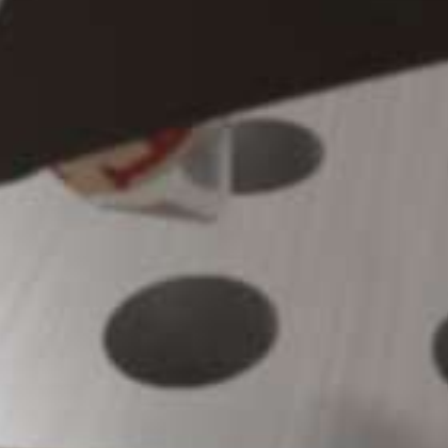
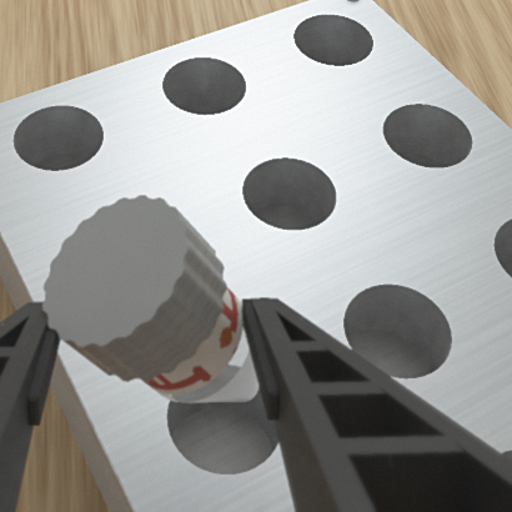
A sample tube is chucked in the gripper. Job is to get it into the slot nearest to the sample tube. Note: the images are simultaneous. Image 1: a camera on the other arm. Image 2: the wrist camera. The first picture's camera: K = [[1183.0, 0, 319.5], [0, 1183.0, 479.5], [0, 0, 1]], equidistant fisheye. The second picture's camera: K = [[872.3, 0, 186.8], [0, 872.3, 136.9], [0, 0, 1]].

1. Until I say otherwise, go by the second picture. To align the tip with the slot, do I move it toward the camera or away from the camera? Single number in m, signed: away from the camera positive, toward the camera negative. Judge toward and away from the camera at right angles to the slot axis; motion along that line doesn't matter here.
+0.004
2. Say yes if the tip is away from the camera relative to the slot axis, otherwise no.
no
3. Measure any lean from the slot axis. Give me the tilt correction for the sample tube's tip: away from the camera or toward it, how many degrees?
Toward the camera, 6°
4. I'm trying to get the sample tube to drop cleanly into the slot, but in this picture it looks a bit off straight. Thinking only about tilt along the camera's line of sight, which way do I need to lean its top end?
Away from the camera
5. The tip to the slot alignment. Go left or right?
left
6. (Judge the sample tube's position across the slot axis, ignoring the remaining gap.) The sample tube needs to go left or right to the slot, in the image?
Left
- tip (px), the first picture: [210, 205]
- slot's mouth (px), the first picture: [190, 328]
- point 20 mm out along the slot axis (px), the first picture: [174, 215]
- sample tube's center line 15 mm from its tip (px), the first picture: [161, 149]
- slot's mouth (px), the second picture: [225, 416]
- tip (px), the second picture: [245, 388]
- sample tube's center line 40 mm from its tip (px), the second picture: [142, 293]
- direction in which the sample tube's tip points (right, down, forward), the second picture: [0.49, 0.59, 0.64]
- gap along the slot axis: 0.021 m
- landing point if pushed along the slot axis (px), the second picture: [238, 435]
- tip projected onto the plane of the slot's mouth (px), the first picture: [224, 328]
